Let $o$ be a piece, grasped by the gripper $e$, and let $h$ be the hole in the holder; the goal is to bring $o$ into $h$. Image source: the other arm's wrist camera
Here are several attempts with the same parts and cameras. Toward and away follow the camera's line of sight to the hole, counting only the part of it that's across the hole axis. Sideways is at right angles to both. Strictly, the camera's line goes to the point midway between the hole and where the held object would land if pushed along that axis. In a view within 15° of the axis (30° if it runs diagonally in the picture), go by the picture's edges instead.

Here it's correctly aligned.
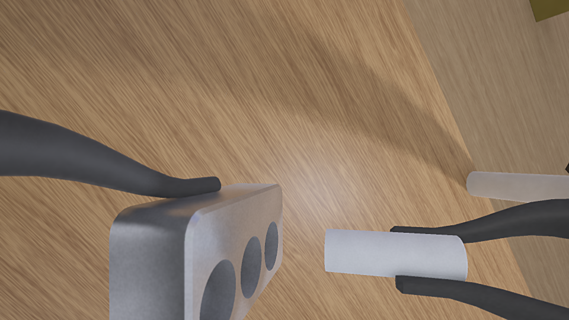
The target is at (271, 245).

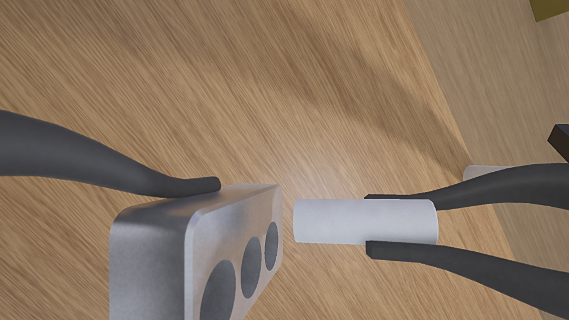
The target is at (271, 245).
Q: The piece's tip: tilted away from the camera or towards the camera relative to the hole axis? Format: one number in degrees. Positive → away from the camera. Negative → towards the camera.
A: -1
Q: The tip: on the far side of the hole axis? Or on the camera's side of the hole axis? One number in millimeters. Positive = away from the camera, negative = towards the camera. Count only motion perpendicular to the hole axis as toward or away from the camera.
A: -11.0
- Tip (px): (297, 220)

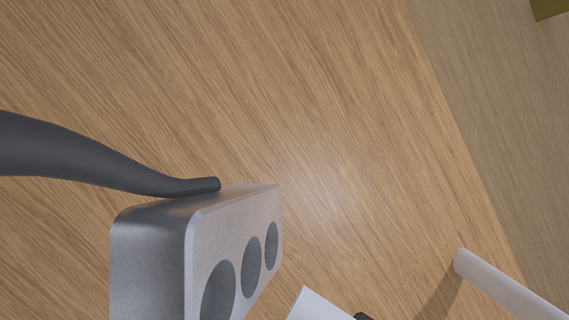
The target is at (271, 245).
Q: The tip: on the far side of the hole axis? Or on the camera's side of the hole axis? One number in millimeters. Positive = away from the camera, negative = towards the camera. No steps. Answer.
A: 11.4
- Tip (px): (294, 303)

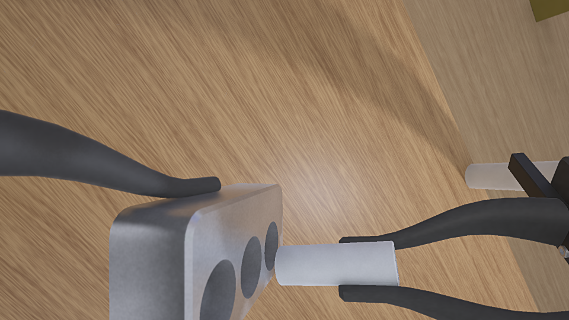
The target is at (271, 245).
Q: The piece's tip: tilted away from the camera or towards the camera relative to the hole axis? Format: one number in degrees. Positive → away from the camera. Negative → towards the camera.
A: 9
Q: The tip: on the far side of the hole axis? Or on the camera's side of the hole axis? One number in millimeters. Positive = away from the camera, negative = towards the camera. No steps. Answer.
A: 11.2
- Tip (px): (282, 265)

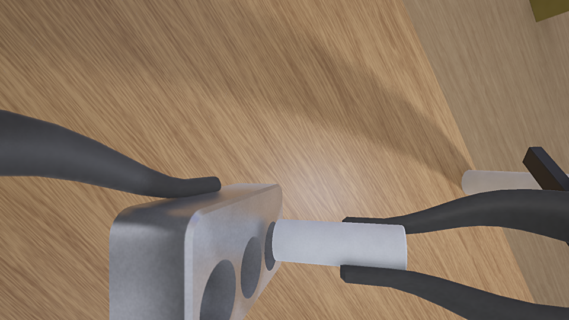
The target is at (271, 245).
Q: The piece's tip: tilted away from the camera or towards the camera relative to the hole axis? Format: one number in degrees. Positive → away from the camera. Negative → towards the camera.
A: 2
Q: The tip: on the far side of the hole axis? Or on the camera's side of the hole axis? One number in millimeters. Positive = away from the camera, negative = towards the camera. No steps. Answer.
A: -3.8
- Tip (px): (278, 239)

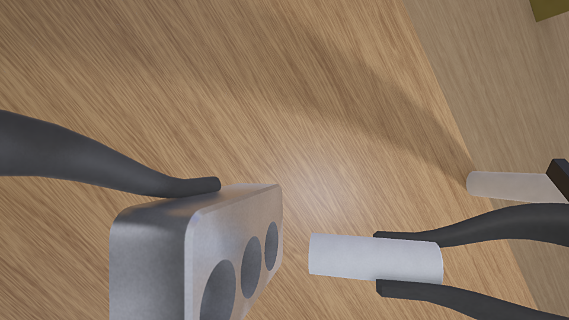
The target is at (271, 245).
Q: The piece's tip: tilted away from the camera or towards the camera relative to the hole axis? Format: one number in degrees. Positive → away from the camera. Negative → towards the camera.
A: -1
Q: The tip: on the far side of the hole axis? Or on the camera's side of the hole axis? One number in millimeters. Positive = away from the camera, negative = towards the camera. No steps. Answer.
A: 3.5
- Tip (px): (311, 252)

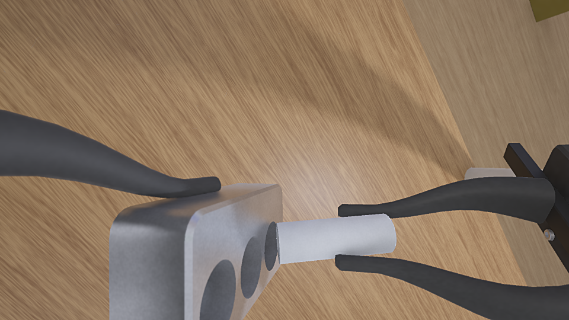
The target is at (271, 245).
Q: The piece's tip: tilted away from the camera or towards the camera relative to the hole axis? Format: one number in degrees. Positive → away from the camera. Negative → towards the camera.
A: -19
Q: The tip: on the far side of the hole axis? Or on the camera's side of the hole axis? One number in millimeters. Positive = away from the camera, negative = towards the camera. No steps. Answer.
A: -2.1
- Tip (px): (277, 243)

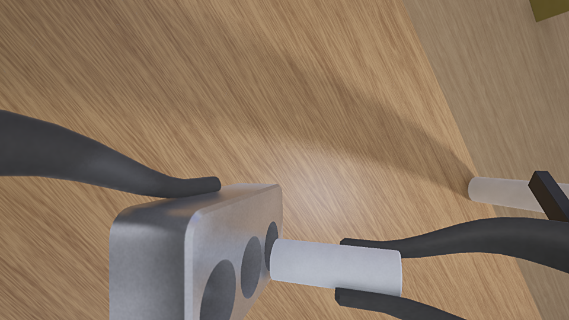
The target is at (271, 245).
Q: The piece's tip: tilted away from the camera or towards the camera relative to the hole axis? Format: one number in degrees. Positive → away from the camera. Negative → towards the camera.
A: 2
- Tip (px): (276, 258)
